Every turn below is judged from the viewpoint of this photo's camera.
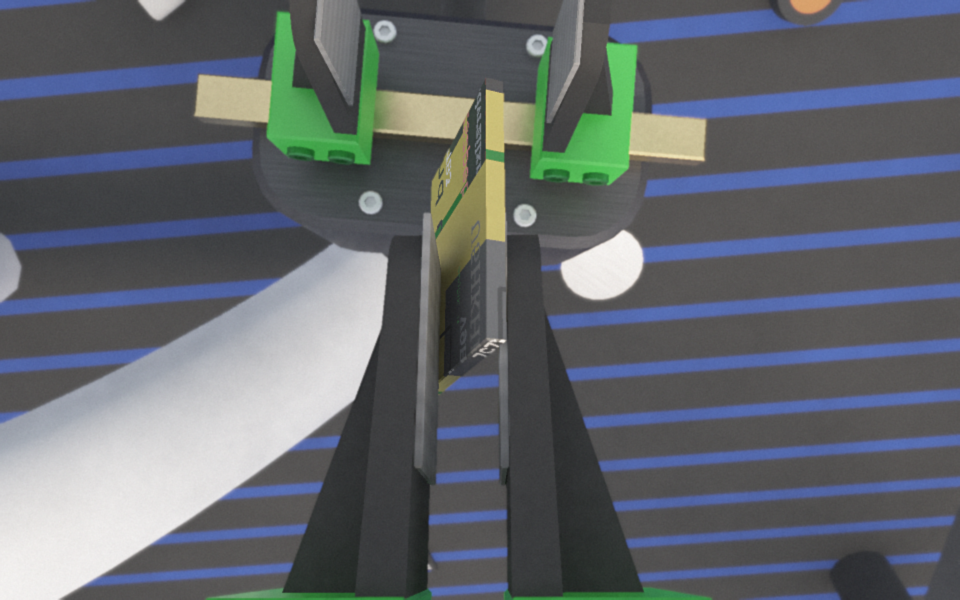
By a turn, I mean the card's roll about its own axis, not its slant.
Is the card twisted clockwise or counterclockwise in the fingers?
Clockwise
